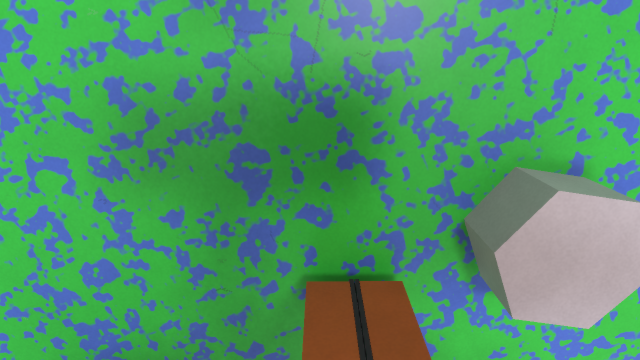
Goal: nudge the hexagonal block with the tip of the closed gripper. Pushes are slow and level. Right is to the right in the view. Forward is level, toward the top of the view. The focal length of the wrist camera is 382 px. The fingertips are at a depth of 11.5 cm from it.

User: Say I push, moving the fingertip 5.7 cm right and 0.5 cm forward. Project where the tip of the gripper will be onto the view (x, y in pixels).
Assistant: (547, 282)

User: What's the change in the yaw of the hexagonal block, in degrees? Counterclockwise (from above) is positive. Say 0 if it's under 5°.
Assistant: 56

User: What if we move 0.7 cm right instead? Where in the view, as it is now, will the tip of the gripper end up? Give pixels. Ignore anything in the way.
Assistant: (378, 297)

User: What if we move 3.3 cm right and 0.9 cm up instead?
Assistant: (475, 316)

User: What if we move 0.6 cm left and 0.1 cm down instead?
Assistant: (332, 295)
